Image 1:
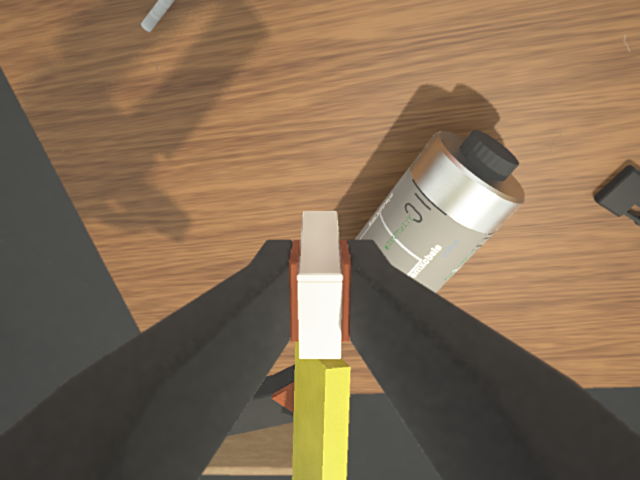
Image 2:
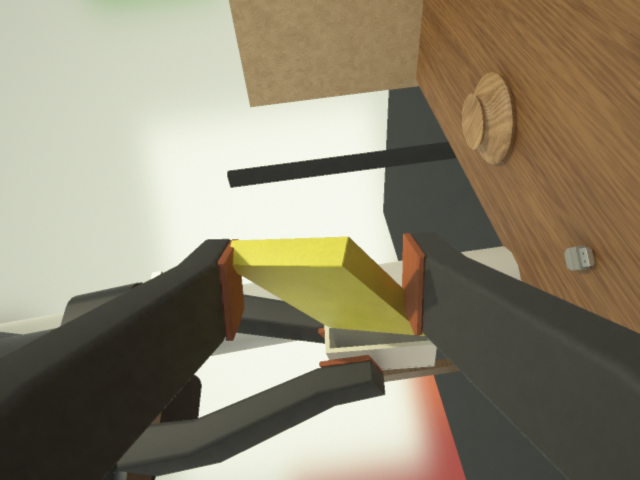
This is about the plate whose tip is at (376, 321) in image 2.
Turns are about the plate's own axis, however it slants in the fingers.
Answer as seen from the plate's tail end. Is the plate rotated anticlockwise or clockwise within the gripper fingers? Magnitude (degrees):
16 degrees clockwise

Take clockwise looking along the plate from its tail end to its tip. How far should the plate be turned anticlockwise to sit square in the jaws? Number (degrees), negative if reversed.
+16

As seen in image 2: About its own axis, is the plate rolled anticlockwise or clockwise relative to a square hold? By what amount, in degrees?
16 degrees clockwise

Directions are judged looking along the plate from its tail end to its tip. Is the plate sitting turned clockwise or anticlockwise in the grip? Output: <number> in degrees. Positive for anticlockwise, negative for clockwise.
-16
